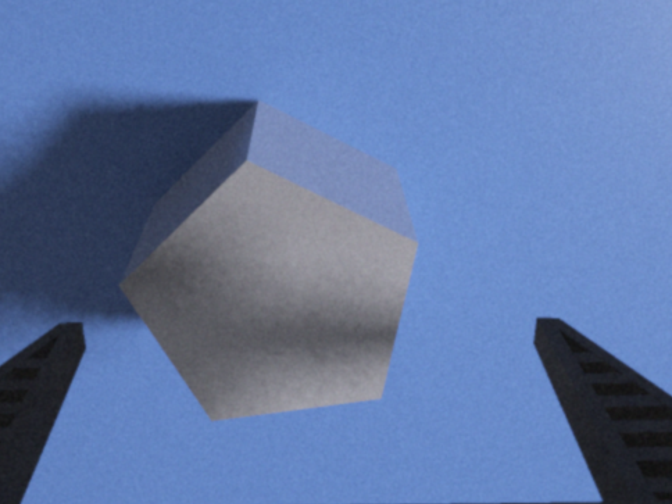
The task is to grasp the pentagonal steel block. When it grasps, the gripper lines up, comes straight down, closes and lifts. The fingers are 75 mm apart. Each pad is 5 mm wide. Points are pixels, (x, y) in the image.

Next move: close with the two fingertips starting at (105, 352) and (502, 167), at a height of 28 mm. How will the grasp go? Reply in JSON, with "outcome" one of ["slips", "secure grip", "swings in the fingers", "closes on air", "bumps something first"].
{"outcome": "secure grip"}
